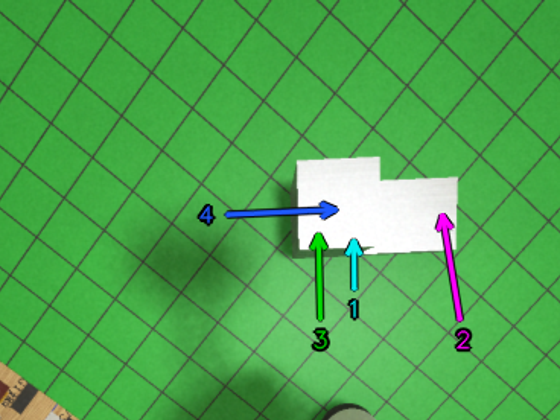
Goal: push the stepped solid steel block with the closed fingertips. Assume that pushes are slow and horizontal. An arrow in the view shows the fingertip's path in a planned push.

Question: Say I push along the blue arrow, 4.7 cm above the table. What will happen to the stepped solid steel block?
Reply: It slides along with almost no turn.
